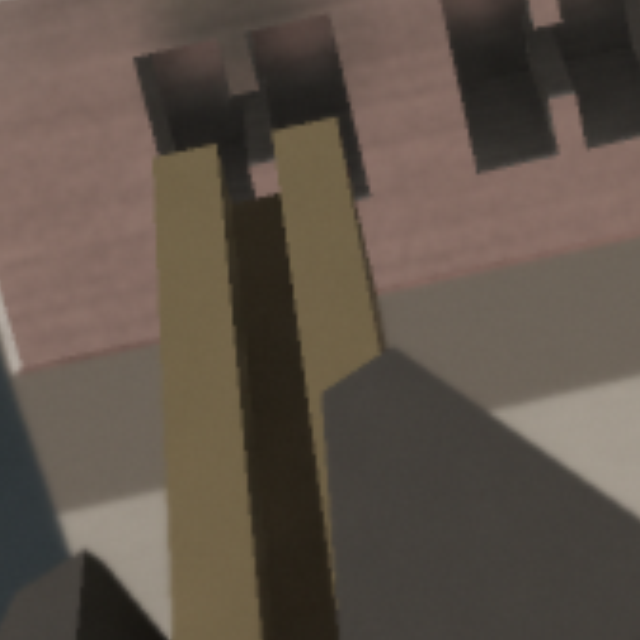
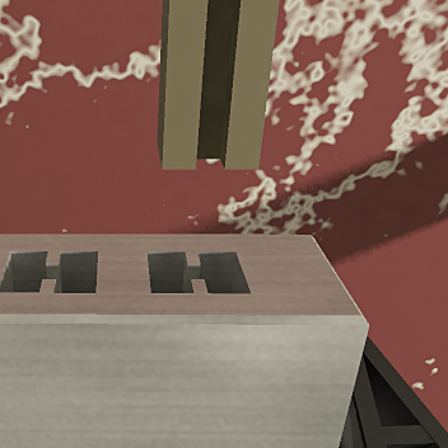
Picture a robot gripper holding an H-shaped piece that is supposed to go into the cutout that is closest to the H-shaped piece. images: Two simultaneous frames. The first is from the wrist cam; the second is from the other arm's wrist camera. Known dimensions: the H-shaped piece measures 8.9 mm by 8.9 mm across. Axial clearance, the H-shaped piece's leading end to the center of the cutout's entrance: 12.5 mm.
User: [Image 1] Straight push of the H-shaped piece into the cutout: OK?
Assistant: Yes. It's lined up and straight, so push it straight in.
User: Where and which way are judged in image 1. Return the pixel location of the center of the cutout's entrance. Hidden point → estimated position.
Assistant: (253, 128)
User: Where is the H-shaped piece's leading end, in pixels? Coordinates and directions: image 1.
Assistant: (265, 223)
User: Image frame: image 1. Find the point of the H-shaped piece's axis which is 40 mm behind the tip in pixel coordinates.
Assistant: (310, 597)
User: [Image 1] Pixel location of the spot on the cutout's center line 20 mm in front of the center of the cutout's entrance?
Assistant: (269, 271)
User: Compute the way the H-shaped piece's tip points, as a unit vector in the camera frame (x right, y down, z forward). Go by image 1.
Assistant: [-0.09, -0.45, 0.89]
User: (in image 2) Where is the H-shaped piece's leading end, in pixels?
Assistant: (204, 155)
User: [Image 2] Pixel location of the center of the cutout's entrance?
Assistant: (195, 271)
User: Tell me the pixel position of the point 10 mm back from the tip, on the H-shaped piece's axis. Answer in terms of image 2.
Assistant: (213, 45)
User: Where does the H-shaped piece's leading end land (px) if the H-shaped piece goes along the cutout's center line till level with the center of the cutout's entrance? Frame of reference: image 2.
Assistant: (195, 269)
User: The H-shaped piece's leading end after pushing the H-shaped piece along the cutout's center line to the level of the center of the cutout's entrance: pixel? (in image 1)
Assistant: (255, 136)
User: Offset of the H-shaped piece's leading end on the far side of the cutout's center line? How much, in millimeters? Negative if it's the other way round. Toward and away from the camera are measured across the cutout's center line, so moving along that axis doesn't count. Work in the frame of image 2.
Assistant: 0.5
